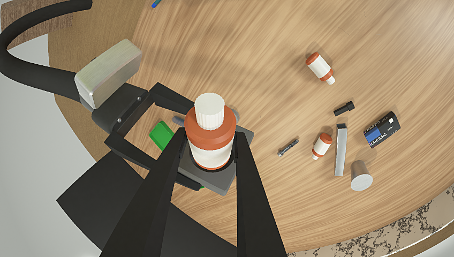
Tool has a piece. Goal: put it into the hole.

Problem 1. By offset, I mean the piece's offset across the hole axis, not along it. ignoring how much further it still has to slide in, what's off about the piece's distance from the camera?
it's too close
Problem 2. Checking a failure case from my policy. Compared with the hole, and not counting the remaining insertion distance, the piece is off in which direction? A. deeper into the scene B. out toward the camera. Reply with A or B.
B
